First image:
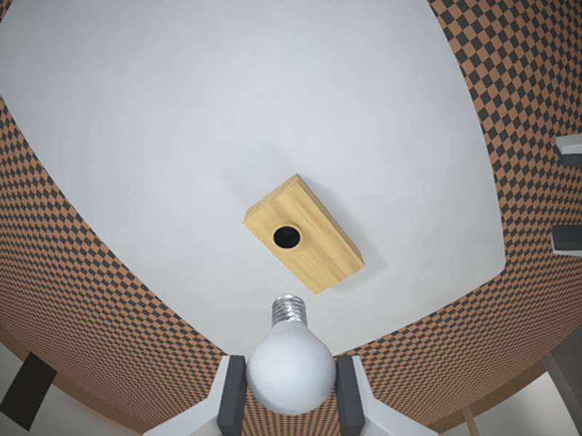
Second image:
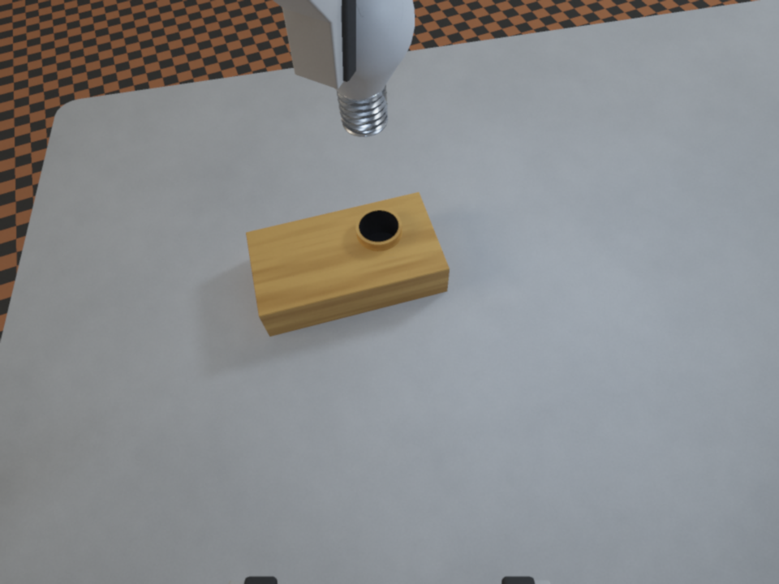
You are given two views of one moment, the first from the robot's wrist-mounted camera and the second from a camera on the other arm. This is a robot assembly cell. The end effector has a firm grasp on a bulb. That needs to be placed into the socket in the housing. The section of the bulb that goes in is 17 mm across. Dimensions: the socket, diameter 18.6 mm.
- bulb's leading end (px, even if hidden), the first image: (288, 305)
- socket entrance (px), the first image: (286, 237)
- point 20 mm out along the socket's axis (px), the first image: (286, 255)
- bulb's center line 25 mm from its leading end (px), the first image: (290, 346)
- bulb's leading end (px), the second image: (365, 121)
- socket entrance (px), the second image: (378, 225)
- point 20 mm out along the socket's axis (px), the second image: (375, 196)
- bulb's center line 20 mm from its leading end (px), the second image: (359, 73)
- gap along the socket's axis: 62 mm
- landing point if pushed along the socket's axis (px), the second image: (376, 228)
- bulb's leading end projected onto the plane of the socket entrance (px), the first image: (289, 238)

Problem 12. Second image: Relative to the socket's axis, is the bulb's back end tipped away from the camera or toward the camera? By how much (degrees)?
1.5° toward

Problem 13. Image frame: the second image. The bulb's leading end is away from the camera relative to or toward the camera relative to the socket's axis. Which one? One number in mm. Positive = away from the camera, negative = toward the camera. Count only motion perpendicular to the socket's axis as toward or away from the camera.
-1

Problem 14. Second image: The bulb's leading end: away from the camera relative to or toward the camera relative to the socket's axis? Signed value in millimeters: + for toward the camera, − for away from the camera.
1

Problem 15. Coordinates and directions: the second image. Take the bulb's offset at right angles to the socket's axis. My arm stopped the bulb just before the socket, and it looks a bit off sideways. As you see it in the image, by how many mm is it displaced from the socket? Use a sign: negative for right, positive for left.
+1 mm

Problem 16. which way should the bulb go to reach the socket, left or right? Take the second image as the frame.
right
